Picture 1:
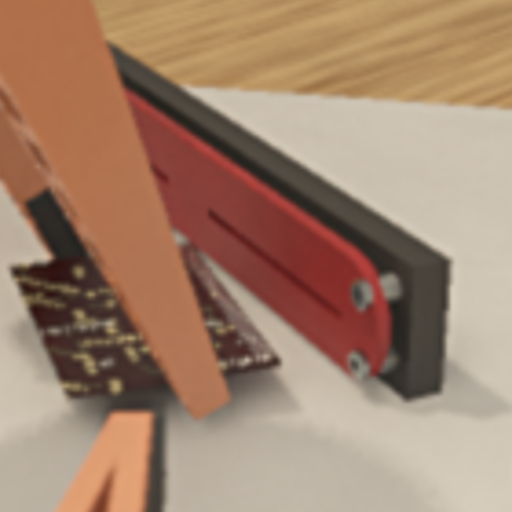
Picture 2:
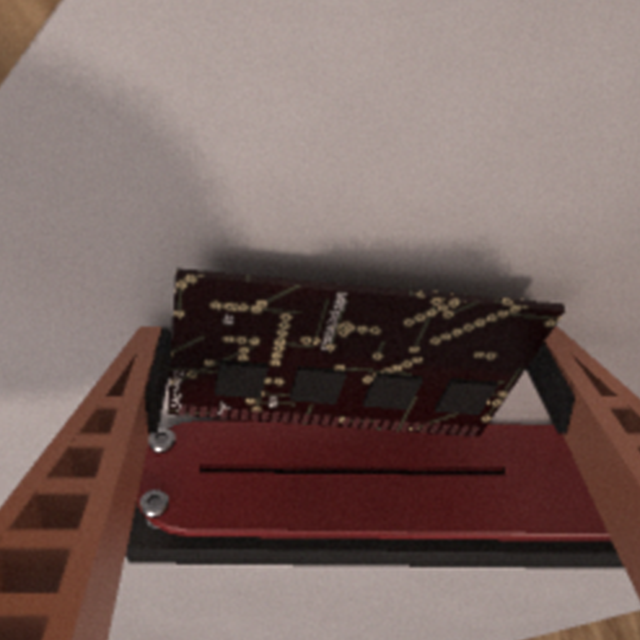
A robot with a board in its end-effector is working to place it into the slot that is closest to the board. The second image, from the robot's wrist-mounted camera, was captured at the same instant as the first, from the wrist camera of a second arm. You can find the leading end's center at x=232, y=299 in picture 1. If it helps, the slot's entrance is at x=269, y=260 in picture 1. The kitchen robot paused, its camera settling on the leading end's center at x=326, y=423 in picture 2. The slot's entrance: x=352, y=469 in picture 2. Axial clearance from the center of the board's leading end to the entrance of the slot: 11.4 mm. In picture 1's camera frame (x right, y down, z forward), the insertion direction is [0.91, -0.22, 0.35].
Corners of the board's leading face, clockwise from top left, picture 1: x=192, y=243, x=279, y=357, x=279, y=364, x=192, y=250
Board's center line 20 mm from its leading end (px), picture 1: x=138, y=312
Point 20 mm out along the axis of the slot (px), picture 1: x=182, y=277
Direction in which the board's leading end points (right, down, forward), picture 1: [0.96, -0.16, 0.24]
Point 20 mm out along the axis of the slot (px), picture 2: x=360, y=419
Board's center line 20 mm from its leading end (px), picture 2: x=347, y=365
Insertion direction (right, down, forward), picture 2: [0.00, 0.60, 0.80]
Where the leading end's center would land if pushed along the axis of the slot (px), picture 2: x=323, y=451
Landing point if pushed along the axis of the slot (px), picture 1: x=281, y=288
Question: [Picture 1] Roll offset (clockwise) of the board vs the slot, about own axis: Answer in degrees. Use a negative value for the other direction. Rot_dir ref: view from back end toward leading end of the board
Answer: -0.7
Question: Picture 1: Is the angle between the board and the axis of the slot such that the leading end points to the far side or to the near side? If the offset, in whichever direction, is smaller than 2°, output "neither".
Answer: Near side
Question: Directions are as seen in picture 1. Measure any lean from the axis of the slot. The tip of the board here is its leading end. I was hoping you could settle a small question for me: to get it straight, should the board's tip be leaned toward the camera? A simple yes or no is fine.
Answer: No
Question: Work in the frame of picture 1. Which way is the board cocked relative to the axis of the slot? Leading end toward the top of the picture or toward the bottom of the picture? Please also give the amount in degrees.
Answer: 3.6° down
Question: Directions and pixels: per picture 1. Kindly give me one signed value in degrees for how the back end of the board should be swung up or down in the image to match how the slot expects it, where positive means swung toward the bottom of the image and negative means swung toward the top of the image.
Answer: +3.6°
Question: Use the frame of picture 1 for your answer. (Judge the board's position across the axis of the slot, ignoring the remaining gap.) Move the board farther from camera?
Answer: Yes
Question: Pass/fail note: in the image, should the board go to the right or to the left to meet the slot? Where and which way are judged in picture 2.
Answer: To the right
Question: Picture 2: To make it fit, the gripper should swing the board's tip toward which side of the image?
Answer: Right
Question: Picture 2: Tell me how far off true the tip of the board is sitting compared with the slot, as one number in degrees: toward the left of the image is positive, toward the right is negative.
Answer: 7.8°
